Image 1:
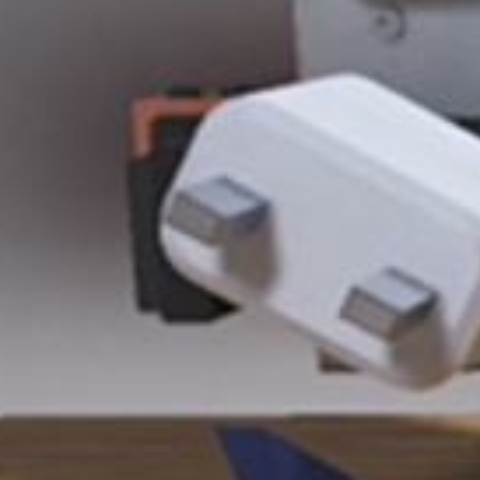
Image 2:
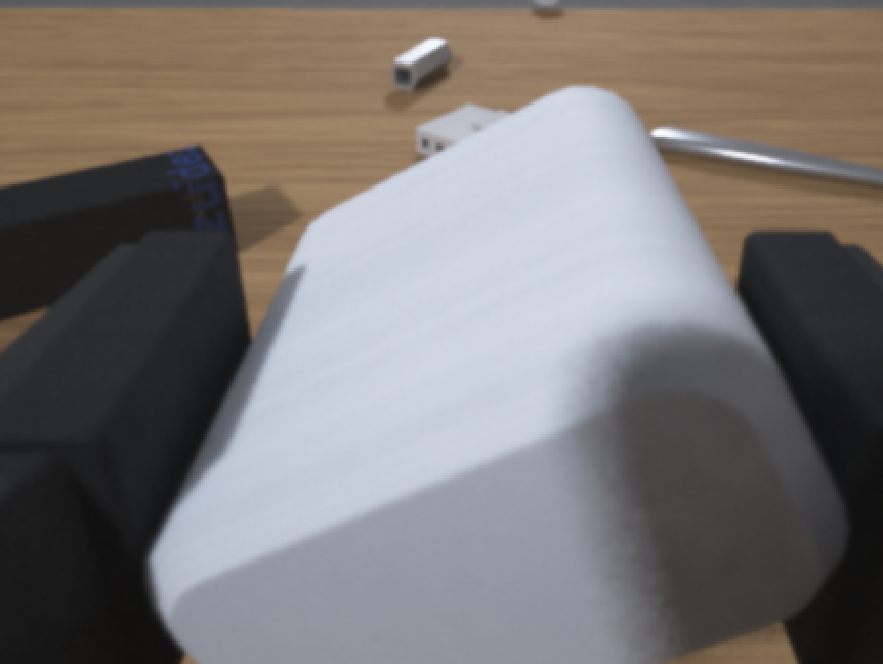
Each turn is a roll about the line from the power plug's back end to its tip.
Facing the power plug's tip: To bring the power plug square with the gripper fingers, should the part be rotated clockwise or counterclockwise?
Counterclockwise

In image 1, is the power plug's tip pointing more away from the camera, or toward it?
Toward

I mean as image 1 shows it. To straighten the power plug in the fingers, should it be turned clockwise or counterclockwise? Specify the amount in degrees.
Counterclockwise, 29°

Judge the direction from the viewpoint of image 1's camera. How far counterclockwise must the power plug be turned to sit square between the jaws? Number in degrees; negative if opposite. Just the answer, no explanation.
+29
